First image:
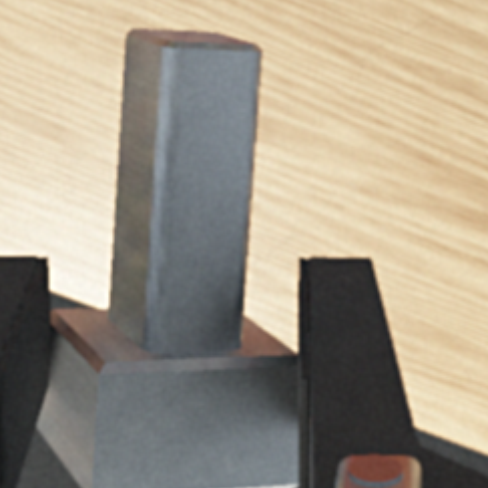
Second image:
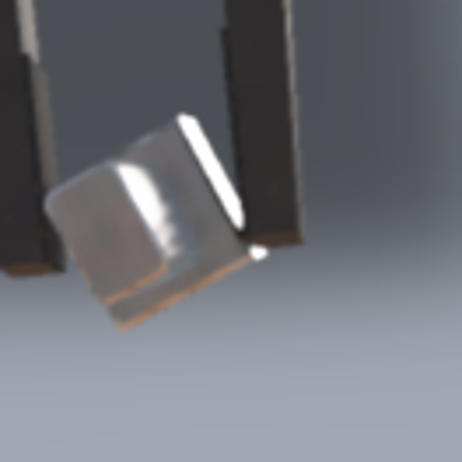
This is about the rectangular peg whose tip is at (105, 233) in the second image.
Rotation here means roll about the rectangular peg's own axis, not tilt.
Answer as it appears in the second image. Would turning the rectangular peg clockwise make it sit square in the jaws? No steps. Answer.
yes
